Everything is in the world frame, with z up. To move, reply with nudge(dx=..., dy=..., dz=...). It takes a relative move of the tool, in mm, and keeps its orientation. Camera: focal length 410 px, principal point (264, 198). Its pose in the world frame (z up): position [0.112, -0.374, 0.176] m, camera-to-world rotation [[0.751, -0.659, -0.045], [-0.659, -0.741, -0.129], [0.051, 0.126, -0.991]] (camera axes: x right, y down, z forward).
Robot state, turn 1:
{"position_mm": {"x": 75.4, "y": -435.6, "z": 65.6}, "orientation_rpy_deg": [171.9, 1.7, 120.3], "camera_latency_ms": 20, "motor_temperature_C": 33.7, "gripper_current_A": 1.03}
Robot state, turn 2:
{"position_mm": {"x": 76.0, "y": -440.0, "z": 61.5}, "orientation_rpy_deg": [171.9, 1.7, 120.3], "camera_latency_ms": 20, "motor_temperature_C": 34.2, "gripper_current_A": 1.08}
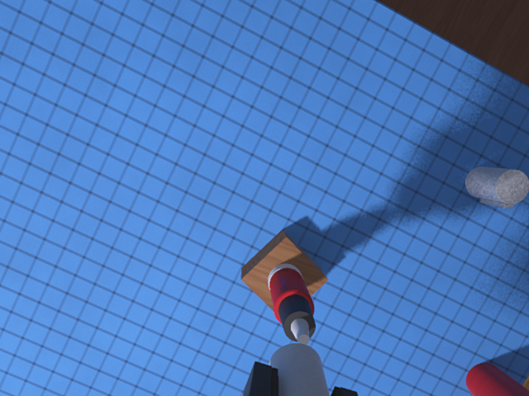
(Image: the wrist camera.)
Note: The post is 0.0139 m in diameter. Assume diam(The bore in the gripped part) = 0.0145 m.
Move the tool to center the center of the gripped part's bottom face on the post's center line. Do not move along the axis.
nudge(dx=5.3, dy=-1.0, dz=0.0)
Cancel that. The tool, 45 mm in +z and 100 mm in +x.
nudge(dx=100.0, dy=0.0, dz=45.0)
